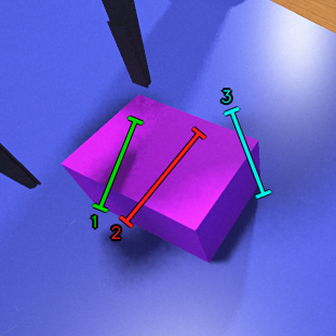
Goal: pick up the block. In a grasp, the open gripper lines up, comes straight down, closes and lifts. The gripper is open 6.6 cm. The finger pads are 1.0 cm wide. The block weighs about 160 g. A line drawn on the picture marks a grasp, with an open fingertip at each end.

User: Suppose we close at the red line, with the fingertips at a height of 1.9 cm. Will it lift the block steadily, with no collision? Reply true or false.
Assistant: true
